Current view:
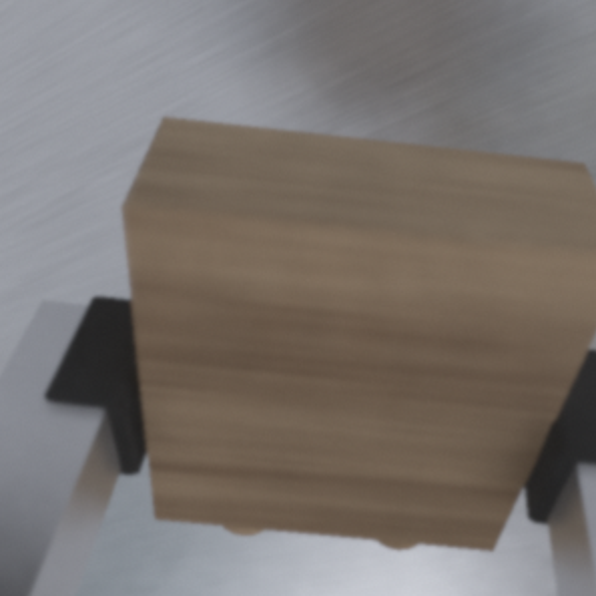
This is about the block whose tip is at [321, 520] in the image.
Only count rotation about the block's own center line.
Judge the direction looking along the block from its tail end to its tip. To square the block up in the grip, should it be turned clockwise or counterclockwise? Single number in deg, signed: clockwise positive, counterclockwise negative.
3.3
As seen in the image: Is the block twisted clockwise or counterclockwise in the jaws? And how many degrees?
3.3 degrees counterclockwise
